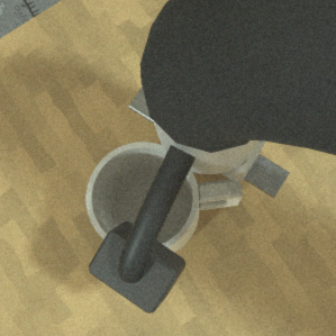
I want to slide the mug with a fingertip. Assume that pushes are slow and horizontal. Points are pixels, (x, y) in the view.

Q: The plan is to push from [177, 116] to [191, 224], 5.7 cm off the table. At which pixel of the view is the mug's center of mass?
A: [158, 204]

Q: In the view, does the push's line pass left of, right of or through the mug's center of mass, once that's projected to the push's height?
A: Right of it

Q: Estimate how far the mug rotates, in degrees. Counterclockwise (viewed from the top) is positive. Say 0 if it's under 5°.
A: -41
